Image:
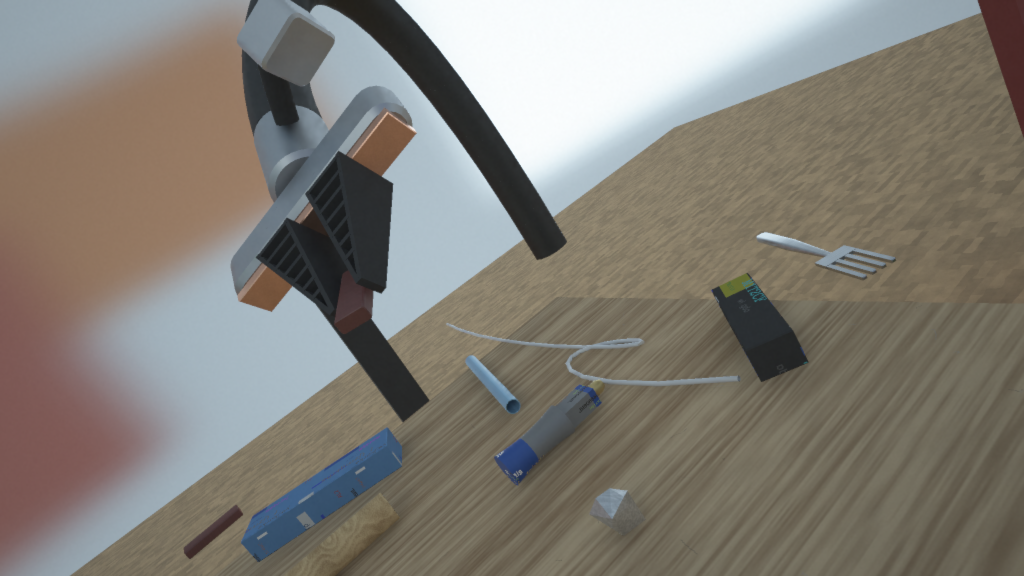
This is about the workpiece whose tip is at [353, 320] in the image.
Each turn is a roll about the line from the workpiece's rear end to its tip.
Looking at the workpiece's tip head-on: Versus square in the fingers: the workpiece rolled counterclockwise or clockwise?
clockwise

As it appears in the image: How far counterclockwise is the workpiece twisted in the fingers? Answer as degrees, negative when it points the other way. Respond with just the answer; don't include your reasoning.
-18
